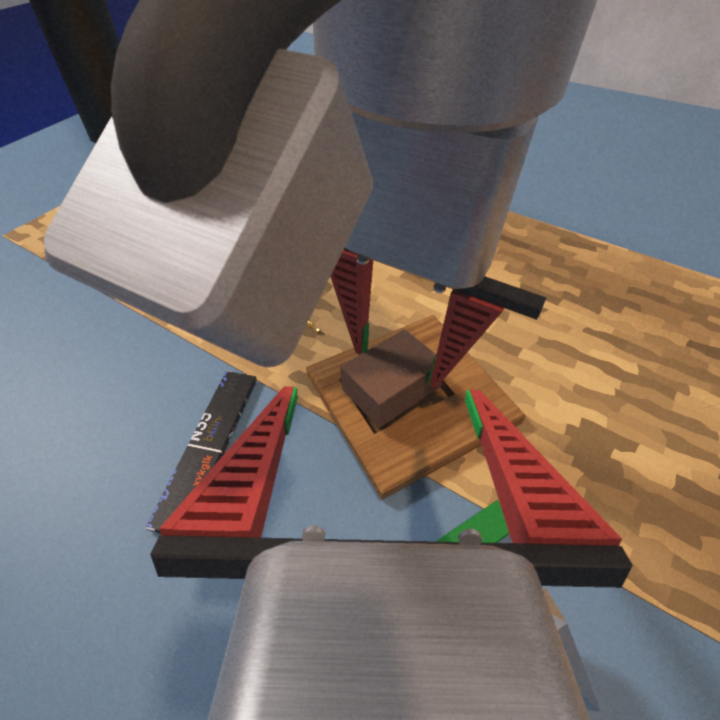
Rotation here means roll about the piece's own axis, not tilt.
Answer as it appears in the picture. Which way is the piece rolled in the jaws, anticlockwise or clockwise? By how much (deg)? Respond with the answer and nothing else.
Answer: Clockwise, 23 degrees
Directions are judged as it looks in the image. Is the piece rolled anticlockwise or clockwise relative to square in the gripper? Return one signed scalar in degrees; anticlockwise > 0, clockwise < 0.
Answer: -23
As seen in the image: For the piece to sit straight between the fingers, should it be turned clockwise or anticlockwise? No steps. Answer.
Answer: Anticlockwise
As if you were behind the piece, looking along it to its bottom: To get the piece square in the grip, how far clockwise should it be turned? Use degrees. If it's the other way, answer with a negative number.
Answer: -23
